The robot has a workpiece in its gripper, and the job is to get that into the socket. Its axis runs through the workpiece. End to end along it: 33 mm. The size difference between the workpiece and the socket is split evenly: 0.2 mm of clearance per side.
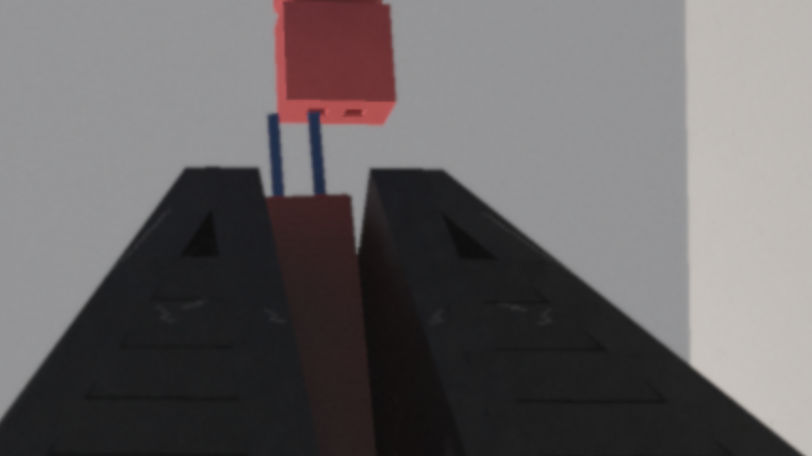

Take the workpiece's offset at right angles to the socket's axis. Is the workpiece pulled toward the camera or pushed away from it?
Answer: pulled
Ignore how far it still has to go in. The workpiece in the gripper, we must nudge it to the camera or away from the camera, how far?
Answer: Away from the camera, 7.8 mm.
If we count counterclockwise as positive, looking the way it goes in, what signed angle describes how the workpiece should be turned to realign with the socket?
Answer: -6°
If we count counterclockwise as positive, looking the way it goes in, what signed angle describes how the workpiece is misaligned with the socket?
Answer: 6°
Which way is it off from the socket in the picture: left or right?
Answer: Left
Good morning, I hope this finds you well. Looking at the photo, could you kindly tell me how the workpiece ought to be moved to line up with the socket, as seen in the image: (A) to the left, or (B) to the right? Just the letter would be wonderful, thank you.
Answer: B
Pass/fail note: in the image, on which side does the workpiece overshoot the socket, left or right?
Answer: Left
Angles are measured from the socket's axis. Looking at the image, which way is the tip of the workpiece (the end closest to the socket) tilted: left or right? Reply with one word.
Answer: left
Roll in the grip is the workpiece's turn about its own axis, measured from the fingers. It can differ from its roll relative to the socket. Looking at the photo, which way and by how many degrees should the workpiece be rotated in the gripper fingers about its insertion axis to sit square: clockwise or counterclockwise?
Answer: clockwise, 6°
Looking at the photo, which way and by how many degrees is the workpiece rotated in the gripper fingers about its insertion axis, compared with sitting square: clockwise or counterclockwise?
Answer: counterclockwise, 6°
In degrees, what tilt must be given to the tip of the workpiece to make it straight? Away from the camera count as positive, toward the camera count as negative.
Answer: -8°
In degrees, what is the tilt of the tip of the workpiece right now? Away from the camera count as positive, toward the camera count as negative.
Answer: +8°
